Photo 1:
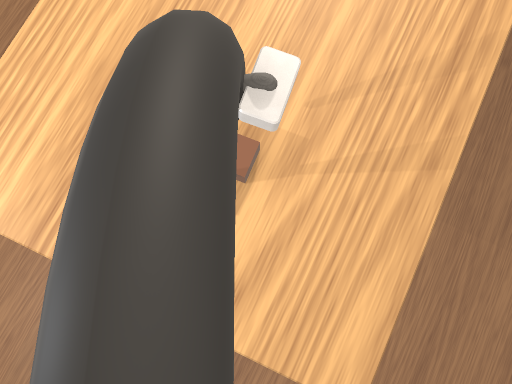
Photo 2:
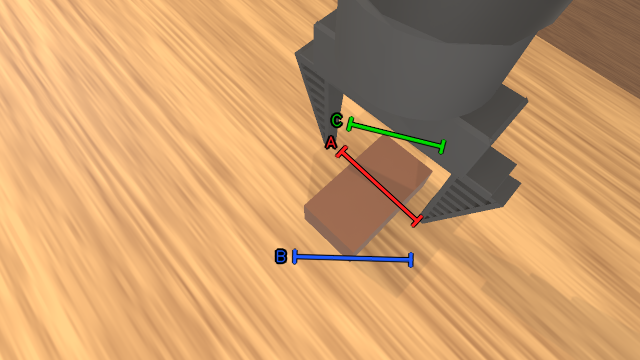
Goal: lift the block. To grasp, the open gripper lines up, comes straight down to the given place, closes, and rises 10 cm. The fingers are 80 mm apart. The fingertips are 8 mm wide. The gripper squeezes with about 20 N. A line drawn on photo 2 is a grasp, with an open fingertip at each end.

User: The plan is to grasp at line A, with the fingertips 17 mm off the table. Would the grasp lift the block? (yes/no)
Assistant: yes
